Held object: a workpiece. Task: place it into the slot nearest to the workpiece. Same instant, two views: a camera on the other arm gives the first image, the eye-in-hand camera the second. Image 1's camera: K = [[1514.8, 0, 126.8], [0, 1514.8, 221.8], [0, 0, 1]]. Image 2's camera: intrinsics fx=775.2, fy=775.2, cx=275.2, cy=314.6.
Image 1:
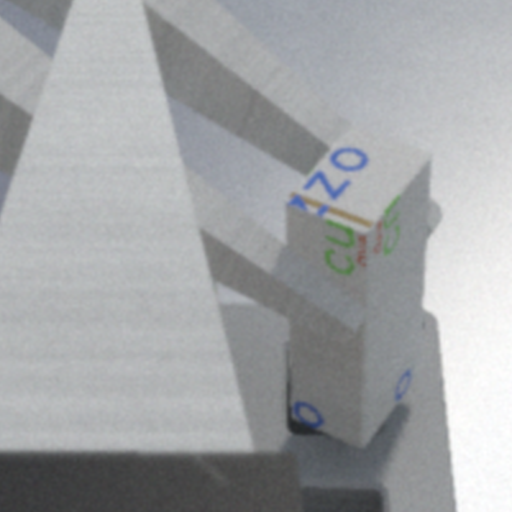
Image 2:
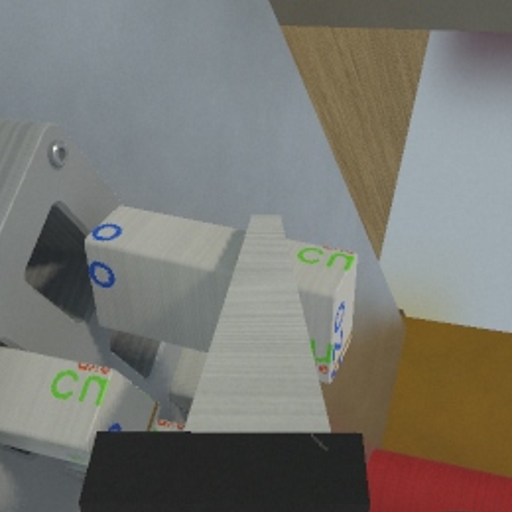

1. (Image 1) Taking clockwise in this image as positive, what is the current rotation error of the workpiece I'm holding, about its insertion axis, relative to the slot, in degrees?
+31°
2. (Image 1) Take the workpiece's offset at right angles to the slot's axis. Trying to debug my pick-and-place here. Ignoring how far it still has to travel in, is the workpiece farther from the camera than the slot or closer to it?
Closer
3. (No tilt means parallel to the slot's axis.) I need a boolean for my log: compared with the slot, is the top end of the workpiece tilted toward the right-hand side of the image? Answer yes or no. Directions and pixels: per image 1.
no
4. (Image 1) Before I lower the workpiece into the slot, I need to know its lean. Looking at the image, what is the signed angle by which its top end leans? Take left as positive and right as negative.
2°
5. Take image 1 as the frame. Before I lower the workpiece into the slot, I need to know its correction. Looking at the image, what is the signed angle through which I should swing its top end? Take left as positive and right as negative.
-2°
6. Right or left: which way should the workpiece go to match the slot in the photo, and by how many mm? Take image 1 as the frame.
Left, 4.6 mm
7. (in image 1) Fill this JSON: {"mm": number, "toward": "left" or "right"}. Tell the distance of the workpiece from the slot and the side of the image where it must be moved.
{"mm": 4.6, "toward": "left"}
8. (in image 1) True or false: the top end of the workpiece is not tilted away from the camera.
True
